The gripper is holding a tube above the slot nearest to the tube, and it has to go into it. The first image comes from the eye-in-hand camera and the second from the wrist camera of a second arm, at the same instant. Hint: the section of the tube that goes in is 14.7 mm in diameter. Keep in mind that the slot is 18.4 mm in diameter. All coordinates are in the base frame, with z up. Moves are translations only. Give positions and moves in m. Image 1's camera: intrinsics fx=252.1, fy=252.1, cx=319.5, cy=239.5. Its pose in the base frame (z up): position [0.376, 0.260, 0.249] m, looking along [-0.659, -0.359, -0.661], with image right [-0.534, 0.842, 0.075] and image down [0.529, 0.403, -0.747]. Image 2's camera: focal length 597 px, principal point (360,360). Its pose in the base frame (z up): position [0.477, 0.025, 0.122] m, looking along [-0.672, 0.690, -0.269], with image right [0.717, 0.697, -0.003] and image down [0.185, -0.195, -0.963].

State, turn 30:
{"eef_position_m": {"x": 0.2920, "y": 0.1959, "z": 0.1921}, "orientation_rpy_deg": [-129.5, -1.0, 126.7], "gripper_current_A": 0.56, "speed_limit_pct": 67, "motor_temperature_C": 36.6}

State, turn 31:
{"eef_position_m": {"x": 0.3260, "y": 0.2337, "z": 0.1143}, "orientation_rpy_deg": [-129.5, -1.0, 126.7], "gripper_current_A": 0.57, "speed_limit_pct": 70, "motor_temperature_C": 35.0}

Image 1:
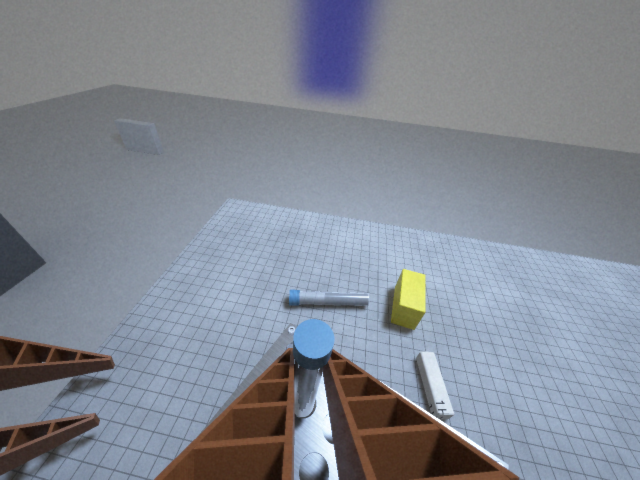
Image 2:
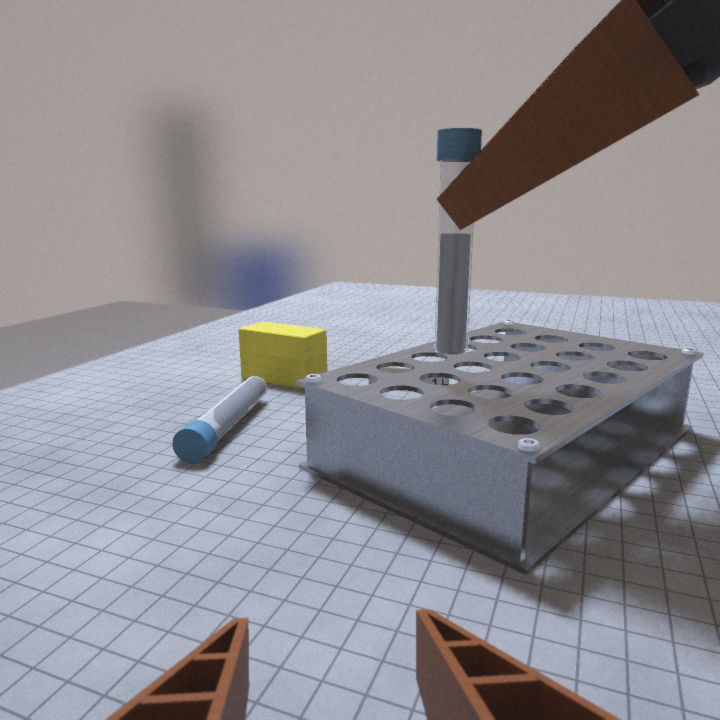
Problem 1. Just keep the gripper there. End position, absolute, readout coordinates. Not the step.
{"x": 0.3260, "y": 0.2337, "z": 0.1143}
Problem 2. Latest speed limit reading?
70%
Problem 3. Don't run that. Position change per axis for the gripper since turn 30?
{"x": 0.0340, "y": 0.0378, "z": -0.0778}
